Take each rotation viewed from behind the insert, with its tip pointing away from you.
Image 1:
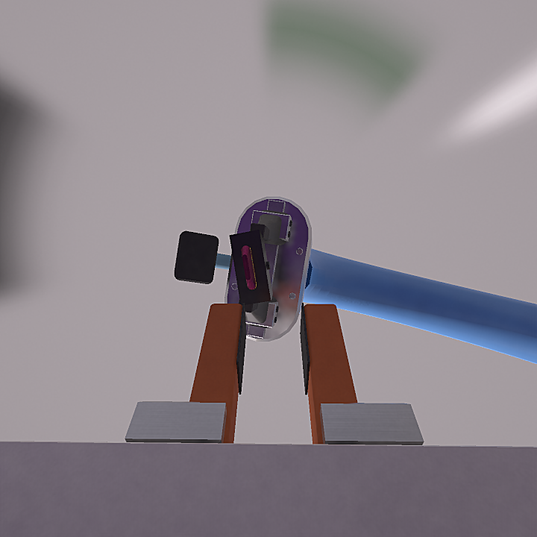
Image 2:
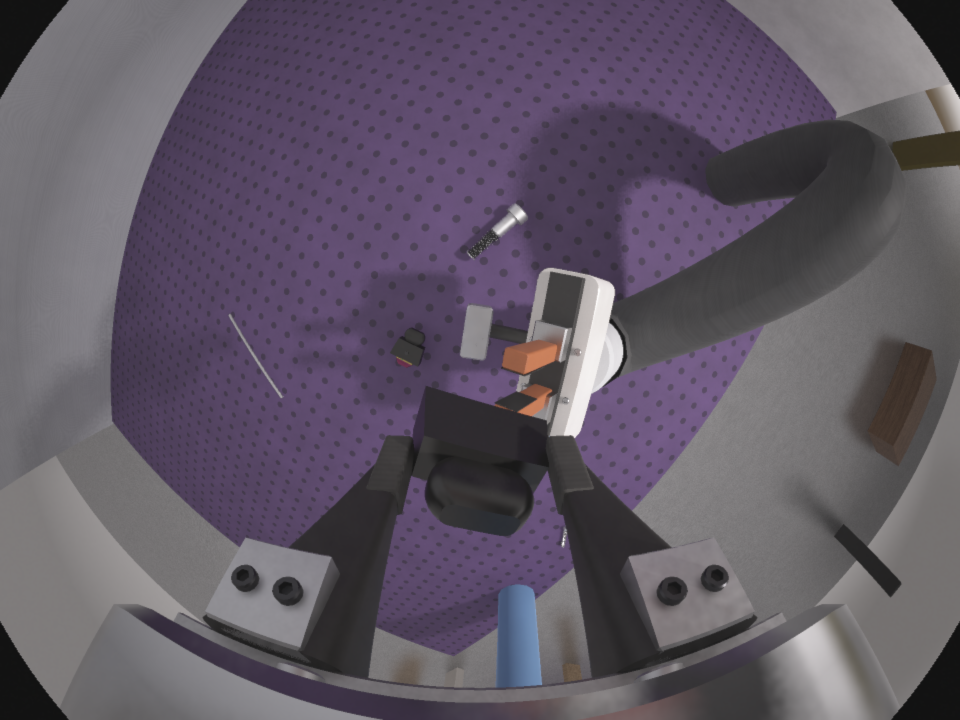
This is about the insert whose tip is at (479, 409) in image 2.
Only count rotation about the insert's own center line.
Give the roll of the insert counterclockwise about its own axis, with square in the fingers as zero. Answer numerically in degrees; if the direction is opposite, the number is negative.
-18.6
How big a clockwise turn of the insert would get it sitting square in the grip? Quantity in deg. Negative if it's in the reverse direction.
-18.6
